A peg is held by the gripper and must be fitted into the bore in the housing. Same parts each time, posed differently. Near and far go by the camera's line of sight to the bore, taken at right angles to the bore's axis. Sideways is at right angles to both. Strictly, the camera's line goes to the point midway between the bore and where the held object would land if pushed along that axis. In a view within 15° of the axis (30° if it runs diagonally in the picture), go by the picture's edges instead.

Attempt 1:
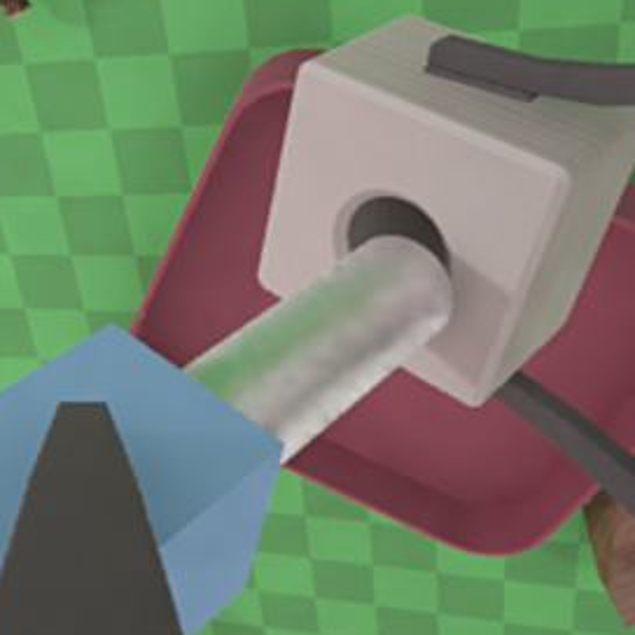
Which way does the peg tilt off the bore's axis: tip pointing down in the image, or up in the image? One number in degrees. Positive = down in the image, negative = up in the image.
0

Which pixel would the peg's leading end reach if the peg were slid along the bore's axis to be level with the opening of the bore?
(411, 279)

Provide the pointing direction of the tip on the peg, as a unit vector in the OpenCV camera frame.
[0.70, -0.40, 0.59]

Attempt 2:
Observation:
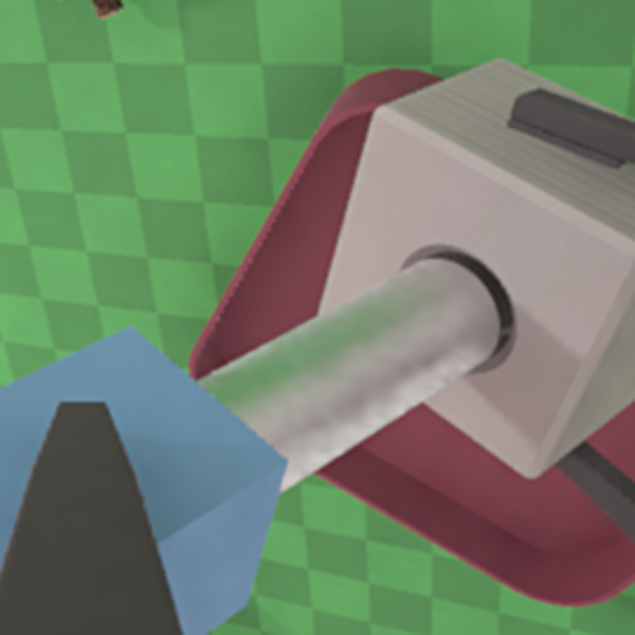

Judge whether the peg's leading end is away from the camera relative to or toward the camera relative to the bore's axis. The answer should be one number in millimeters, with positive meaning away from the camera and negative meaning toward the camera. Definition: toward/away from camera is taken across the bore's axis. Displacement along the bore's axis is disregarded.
-0.1

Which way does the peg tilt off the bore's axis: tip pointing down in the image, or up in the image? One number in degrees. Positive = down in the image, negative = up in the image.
0

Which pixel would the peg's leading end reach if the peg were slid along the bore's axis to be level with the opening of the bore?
(453, 309)

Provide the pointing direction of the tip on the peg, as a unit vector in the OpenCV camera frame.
[0.79, -0.34, 0.51]
